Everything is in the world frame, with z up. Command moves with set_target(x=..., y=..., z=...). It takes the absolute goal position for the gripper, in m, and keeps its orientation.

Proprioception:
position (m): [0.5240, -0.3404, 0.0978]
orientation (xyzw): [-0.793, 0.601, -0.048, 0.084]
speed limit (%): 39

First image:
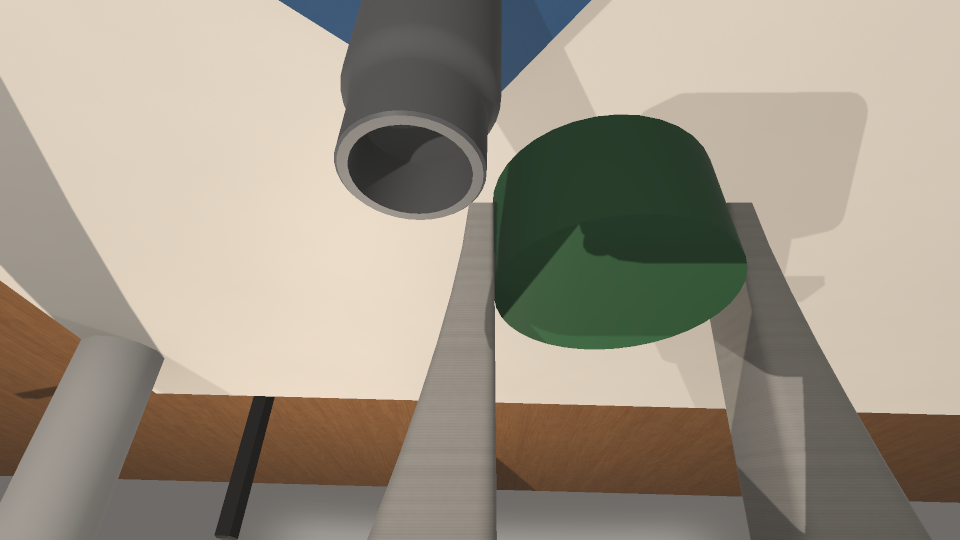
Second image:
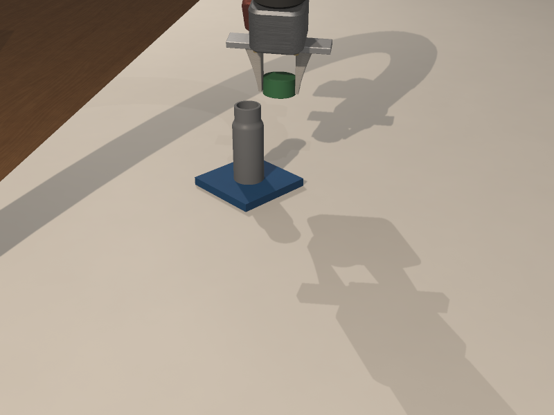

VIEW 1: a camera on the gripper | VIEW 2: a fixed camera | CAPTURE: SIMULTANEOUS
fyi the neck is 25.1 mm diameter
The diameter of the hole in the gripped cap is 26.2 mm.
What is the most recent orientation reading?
[-0.793, 0.601, -0.048, 0.084]

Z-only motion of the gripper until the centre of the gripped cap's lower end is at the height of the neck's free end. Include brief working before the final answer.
Now at [0.5240, -0.3404, 0.0978]
Move by [0.0000, 0.0000, -0.0107]
x: 0.5240 + 0.0000 = 0.5240
y: -0.3404 + 0.0000 = -0.3404
z: 0.0978 - 0.0107 = 0.0871
=> set_target(x=0.5240, y=-0.3404, z=0.0871)
